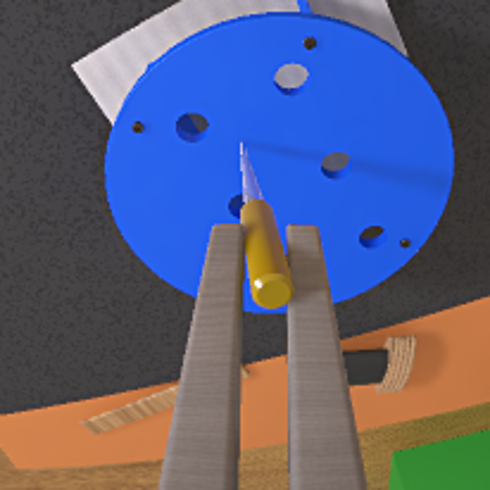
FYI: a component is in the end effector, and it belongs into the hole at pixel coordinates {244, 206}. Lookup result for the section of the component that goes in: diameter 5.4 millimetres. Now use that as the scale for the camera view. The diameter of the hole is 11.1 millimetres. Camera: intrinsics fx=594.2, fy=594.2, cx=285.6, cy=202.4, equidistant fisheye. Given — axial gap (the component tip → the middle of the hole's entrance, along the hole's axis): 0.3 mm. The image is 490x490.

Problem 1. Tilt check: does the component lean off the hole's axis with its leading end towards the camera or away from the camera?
away
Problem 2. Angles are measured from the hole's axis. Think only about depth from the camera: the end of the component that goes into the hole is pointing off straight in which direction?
Away from the camera
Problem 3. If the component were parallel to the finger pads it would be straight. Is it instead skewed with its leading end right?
no
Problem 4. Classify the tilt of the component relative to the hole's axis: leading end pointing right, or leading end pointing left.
left
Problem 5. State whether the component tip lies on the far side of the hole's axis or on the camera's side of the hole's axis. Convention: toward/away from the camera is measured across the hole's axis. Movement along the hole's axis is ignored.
camera's side
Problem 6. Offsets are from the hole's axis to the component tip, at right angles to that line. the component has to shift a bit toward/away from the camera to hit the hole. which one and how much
away, 25.9 mm
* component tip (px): [241, 142]
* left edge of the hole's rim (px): [228, 206]
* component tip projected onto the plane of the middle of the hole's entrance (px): [241, 142]
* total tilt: 11°
